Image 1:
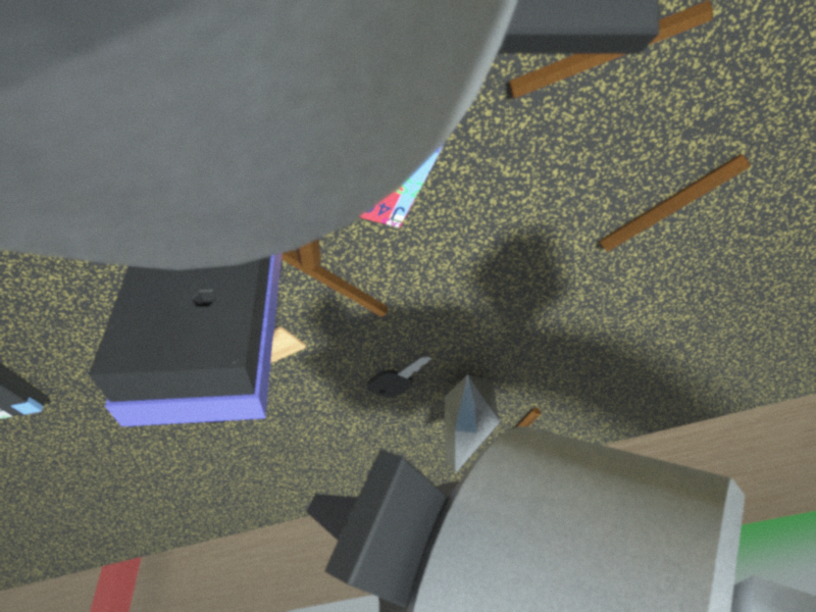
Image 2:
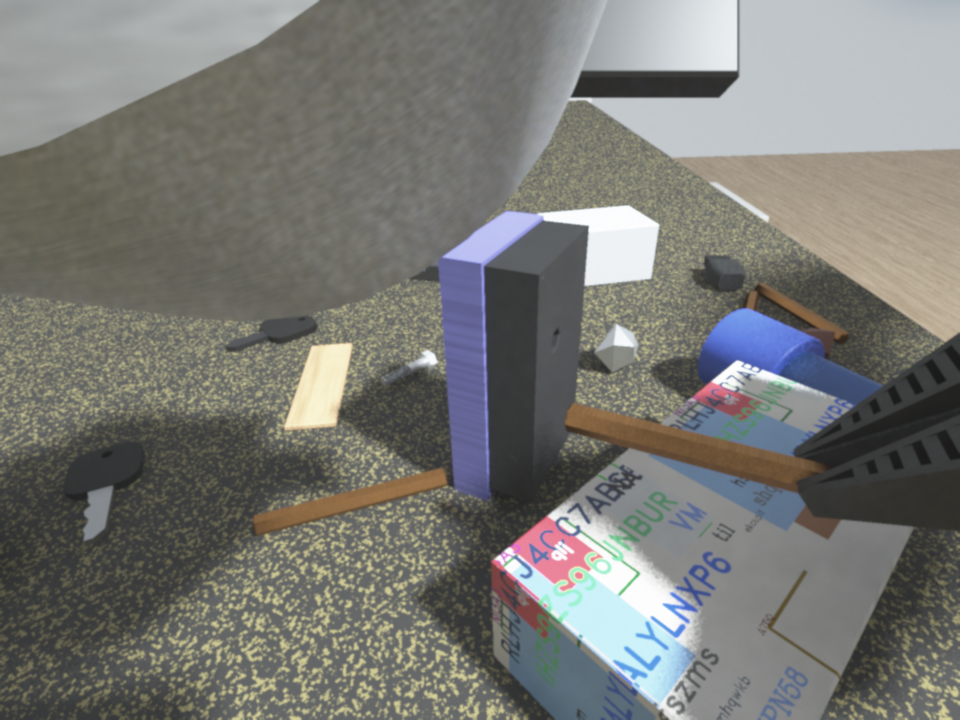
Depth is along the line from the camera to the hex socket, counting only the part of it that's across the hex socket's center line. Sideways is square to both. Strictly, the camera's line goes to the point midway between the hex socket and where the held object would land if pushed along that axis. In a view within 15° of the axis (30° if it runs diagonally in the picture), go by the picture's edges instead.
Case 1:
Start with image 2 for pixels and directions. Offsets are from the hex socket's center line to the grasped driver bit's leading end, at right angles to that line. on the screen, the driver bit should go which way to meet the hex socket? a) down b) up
b

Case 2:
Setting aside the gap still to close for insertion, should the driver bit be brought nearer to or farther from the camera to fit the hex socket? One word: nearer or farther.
farther

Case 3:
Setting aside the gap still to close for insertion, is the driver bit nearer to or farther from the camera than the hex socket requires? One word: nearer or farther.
nearer
